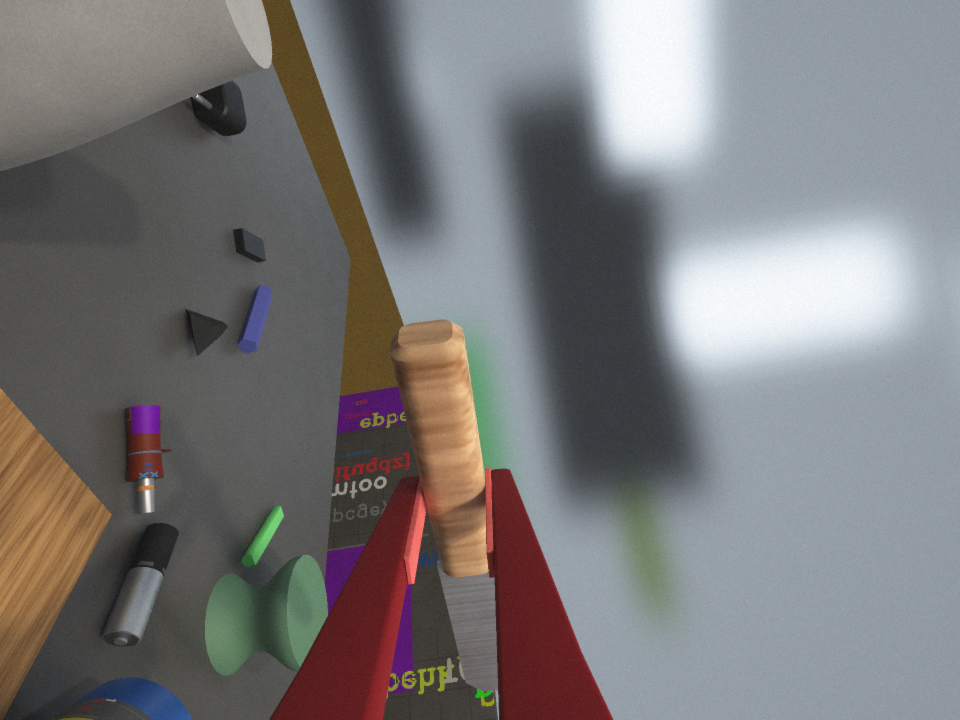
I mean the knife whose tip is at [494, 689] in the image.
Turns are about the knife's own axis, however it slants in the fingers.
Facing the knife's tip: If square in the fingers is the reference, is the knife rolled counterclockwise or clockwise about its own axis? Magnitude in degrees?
Clockwise, 2°
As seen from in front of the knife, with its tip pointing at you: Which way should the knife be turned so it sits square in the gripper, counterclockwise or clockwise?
Counterclockwise
